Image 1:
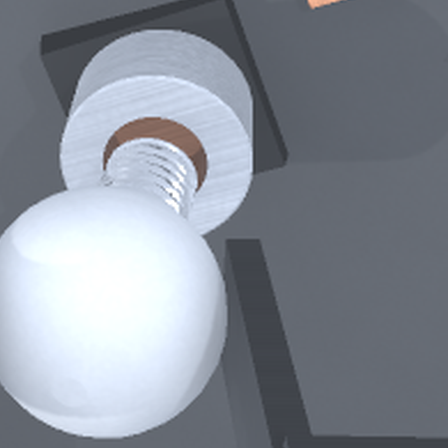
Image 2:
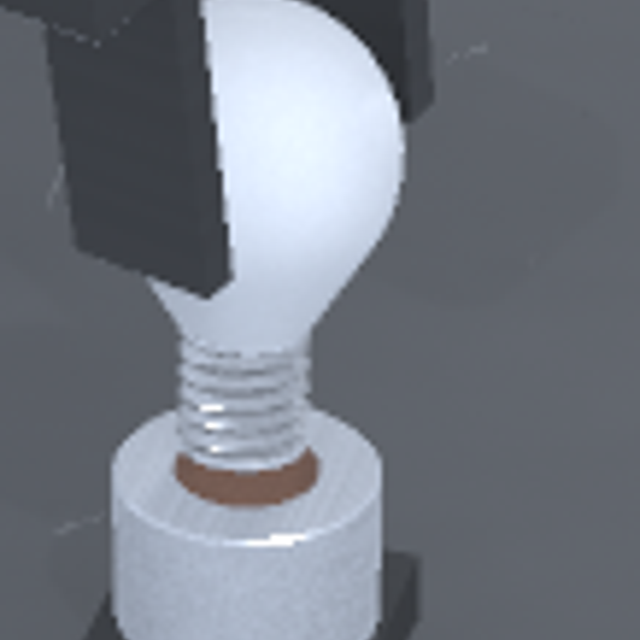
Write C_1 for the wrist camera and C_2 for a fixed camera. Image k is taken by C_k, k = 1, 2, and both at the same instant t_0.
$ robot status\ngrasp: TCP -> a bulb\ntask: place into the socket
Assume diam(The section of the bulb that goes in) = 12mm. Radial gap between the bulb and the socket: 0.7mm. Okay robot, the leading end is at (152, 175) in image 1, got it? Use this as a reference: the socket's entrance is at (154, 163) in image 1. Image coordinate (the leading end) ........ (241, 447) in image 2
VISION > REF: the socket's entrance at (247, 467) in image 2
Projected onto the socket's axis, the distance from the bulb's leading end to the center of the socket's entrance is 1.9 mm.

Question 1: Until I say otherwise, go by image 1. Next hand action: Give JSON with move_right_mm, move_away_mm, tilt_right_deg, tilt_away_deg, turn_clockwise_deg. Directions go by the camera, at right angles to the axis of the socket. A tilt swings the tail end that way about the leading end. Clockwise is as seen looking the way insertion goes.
{"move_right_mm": 0.0, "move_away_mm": -0.7, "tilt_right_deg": 7, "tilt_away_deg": -5, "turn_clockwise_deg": 0}
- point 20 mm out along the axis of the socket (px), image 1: (142, 247)
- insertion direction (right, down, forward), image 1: [0.20, -0.43, 0.88]
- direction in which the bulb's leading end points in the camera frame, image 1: [0.33, -0.48, 0.81]
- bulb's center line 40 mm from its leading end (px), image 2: (252, 14)
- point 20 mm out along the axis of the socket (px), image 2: (247, 272)
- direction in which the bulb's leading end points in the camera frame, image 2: [-0.05, 0.83, 0.55]
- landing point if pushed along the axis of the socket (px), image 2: (241, 465)
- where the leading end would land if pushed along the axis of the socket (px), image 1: (153, 168)
